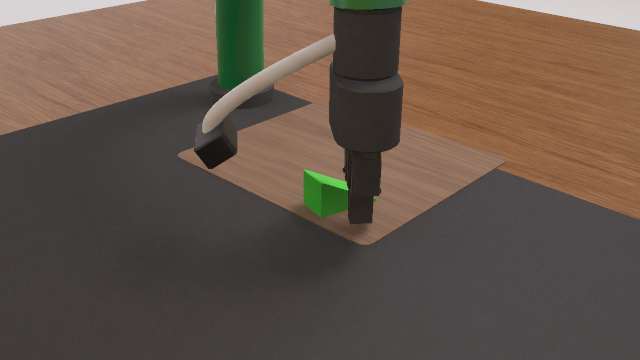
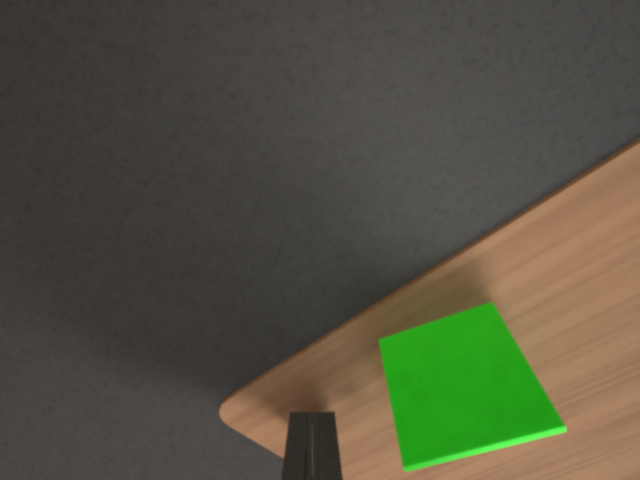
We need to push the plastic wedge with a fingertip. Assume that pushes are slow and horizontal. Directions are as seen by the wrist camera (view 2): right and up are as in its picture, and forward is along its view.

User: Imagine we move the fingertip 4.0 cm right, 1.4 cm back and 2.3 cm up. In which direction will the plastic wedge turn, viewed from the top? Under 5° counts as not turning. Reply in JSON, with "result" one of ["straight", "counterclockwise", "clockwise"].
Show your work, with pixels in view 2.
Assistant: The push goes from [312, 431] to [448, 375].
In view 2, it goes mostly right.
The center of mass is at [467, 405]. Projected to the push's height, it's at [461, 389].
The push's line passes above the center of mass.
Pushing right, above the center of mass, turns it clockwise.
Answer: {"result": "clockwise"}

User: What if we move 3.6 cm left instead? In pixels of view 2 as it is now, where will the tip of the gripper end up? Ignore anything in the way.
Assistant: [202, 431]
